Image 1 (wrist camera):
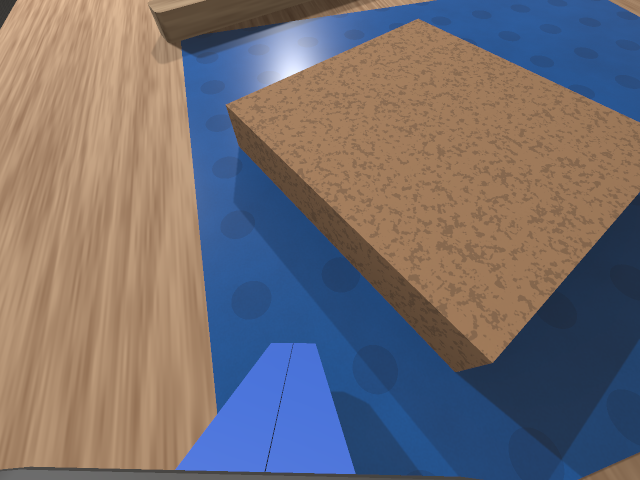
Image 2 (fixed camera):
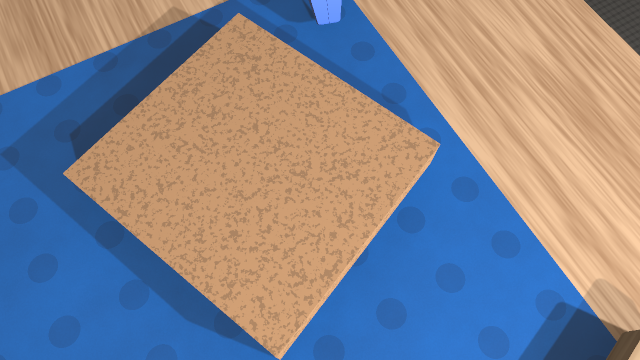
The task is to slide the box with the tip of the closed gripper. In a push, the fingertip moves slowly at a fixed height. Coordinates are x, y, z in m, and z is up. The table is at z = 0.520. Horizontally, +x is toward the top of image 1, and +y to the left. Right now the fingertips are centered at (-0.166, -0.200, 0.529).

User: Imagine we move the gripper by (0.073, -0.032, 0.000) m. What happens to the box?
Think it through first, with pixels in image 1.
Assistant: The push goes from (293, 348) to (367, 187).
In image 1, it goes mostly up.
The center of mass is at (431, 144). Projected to the push's height, it's at (428, 150).
The push's line passes left of the center of mass.
Pushing up, left of the center of mass, turns it clockwise.
Answer: It slides, and turns clockwise by about 5° (seen from above).
